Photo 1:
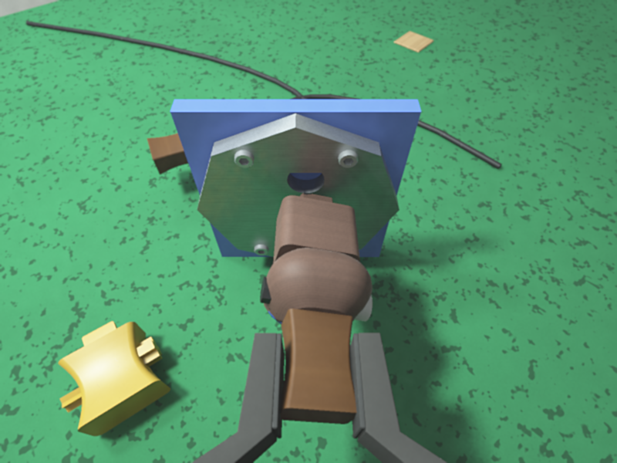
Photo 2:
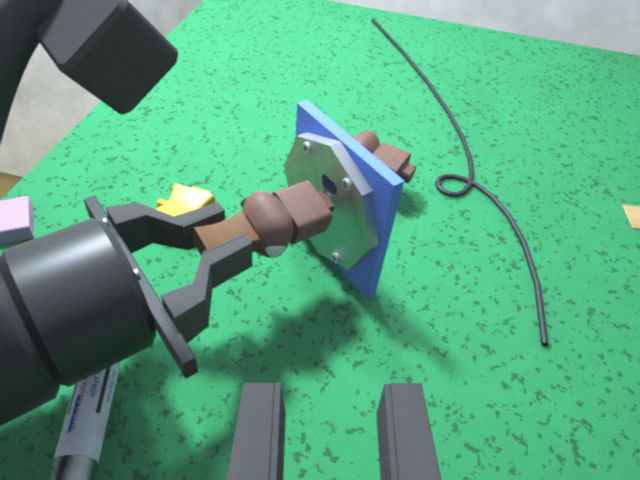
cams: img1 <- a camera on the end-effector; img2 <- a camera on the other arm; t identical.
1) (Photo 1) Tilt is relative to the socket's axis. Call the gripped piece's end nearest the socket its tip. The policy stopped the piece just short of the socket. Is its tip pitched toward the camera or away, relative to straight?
Its tip is pitched away from the camera.
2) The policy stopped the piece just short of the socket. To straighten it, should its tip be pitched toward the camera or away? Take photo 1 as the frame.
Its tip should be pitched toward the camera.
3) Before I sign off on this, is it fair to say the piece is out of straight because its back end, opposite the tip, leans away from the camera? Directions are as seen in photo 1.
No
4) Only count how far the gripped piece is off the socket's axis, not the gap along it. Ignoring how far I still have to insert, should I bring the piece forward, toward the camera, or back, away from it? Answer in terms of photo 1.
I should bring it forward.
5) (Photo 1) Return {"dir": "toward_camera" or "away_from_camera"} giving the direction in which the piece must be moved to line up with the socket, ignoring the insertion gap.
{"dir": "toward_camera"}
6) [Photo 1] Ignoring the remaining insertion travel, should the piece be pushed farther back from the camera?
No.
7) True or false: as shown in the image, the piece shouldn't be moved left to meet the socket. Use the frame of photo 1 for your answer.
False
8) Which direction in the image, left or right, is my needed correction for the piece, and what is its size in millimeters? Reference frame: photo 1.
Left, 3.4 mm
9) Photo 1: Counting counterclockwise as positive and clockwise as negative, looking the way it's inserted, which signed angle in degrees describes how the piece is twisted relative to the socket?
-14.8°
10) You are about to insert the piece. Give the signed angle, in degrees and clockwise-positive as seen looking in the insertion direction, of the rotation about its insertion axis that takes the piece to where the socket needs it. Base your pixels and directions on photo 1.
-14.8°
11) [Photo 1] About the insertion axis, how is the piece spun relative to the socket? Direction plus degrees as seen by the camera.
CW 14.8°
